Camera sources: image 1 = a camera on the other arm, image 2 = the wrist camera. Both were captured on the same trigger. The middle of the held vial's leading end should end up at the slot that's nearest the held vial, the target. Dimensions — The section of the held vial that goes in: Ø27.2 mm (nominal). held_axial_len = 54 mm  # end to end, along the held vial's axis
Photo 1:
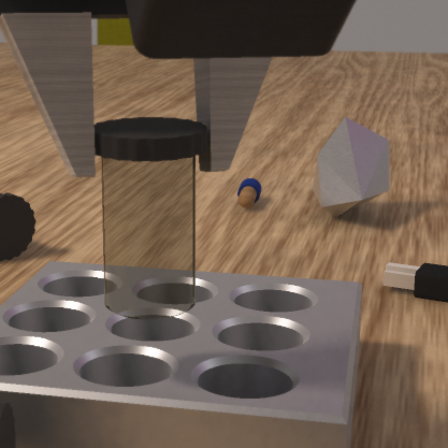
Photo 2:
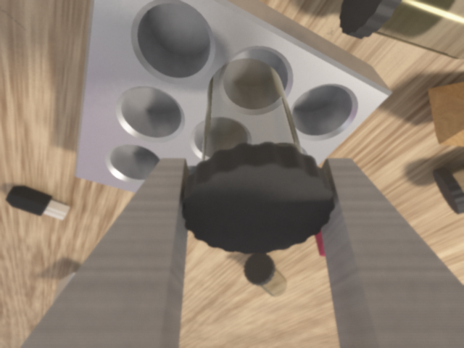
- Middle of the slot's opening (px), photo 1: (125, 365)
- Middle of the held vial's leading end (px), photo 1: (150, 304)
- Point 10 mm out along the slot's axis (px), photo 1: (125, 334)
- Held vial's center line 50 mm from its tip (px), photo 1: (148, 140)
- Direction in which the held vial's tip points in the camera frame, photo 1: [0.01, 0.97, 0.25]
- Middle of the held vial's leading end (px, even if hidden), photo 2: (244, 94)
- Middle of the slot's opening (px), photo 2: (255, 84)
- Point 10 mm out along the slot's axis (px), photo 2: (257, 96)
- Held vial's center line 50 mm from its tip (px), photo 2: (255, 204)
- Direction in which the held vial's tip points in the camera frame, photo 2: [-0.02, -0.72, 0.69]
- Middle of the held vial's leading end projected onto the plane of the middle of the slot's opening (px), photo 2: (242, 66)
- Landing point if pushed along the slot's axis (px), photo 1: (150, 373)

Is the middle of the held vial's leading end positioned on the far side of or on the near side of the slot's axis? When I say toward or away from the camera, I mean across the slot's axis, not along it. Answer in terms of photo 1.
Near side

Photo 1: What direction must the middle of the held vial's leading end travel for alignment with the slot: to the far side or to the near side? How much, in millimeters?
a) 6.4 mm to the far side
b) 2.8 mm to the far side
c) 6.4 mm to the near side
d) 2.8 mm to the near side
a

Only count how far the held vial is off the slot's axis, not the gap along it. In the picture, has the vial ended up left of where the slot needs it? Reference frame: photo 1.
No

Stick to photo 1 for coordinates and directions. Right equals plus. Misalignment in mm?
7.4 mm
